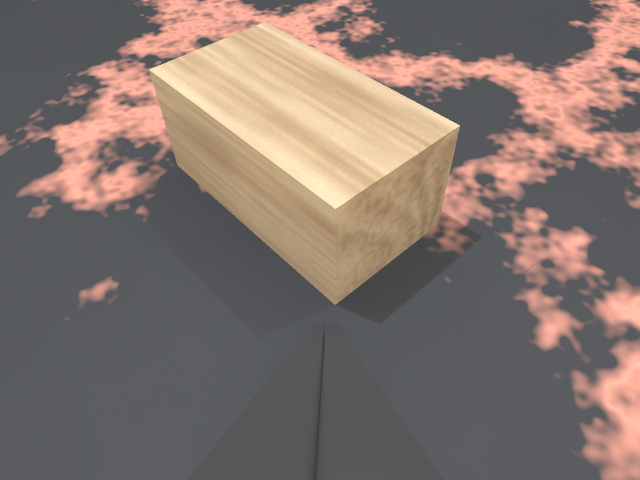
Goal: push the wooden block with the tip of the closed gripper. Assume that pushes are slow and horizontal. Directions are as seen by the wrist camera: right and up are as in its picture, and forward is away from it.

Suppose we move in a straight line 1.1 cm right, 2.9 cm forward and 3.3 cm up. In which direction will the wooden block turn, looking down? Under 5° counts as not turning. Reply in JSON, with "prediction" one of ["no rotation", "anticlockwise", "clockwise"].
{"prediction": "anticlockwise"}

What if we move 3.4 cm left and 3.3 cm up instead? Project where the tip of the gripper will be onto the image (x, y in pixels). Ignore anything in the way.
(201, 215)

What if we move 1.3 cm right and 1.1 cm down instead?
(370, 372)

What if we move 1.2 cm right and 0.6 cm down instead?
(367, 355)
